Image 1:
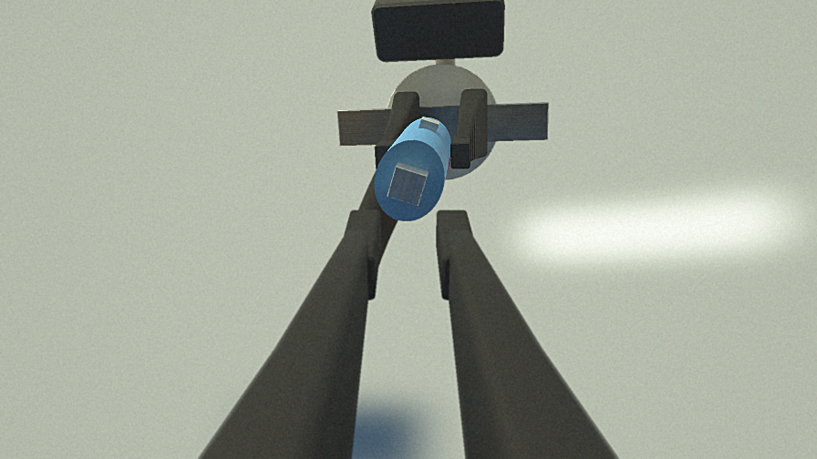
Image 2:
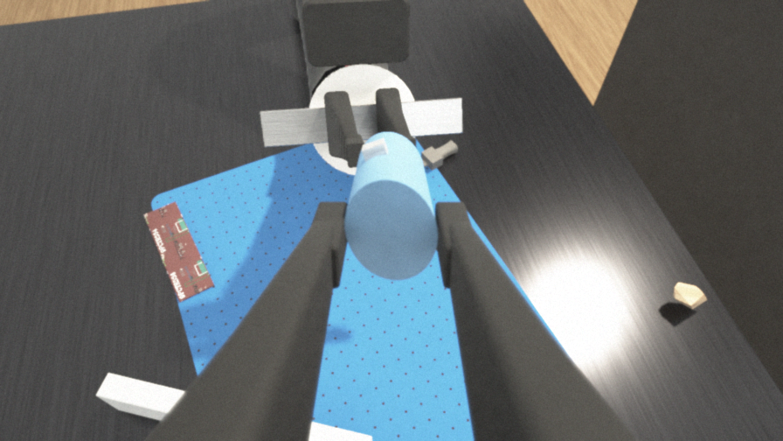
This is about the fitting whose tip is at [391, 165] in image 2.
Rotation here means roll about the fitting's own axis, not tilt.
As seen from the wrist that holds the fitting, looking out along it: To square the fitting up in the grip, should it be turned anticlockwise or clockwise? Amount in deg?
19° clockwise

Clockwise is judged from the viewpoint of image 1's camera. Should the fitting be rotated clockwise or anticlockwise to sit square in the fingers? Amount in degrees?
19° anticlockwise

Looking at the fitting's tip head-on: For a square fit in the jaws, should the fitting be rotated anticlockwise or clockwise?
anticlockwise

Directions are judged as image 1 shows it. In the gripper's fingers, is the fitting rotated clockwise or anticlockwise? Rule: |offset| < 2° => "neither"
clockwise
